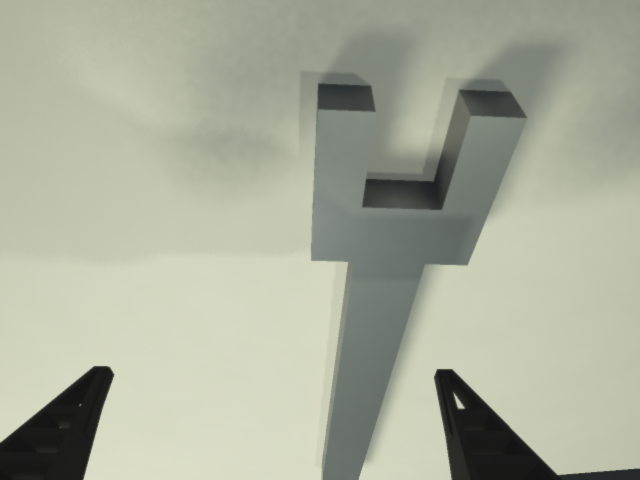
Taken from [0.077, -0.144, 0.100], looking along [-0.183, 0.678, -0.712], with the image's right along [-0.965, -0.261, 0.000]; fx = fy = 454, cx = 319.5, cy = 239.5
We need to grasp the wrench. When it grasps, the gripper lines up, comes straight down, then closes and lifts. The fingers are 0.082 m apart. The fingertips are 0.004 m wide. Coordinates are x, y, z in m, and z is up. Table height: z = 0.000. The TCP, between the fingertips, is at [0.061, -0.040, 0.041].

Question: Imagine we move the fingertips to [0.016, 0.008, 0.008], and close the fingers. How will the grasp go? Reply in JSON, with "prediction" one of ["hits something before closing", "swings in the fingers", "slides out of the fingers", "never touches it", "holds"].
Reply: {"prediction": "holds"}

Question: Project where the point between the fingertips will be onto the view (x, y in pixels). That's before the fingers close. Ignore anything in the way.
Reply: [368, 368]

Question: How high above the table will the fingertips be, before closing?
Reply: 0.008 m

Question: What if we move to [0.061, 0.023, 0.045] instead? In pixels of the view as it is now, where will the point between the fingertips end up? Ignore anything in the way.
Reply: [238, 470]

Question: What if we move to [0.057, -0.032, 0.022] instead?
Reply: [287, 327]

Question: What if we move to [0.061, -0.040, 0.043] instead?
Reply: [274, 376]
